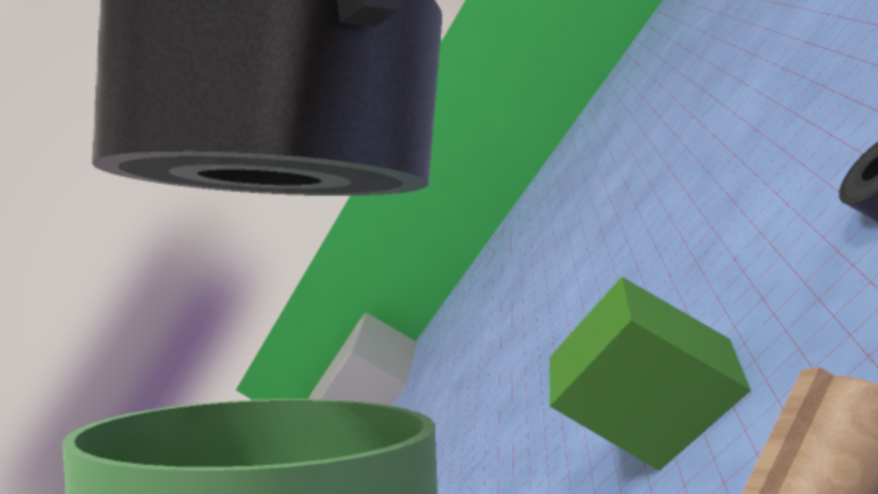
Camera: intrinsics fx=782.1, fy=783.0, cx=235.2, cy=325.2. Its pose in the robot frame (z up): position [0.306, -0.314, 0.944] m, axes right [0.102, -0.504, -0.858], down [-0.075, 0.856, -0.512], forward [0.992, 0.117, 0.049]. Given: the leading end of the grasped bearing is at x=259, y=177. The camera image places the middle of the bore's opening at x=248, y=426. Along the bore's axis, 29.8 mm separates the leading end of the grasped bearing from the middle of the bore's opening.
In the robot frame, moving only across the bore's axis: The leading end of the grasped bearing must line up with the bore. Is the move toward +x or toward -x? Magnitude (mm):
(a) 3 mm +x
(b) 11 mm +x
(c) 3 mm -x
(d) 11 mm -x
c
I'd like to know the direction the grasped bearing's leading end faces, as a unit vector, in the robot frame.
[-0.01, 0.89, -0.45]
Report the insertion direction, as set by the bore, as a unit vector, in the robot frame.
[-0.02, 0.83, -0.55]
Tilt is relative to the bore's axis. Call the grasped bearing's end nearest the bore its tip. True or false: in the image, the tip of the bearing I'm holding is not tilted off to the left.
False
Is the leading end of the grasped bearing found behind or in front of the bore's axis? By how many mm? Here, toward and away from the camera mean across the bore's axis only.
Behind, 3 mm
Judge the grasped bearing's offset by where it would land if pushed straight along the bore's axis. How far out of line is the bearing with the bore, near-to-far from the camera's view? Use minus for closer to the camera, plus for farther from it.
+3 mm
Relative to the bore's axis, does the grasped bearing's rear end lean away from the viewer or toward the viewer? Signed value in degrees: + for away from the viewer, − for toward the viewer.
-1.2
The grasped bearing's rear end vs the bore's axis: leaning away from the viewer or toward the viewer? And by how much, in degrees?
Toward, 1.2°
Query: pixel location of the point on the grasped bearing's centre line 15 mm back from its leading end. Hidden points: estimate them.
x=267, y=51
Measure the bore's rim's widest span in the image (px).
348 px
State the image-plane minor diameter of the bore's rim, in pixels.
64 px
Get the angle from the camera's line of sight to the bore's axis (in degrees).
79.7°
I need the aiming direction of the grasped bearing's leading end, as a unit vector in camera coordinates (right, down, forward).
[-0.06, 1.00, 0.08]
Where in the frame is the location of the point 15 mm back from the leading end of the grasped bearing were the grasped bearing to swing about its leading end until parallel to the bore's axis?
x=253, y=52
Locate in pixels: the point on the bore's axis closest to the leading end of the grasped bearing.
x=235, y=175
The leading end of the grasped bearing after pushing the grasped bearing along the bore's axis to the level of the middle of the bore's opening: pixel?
x=271, y=421
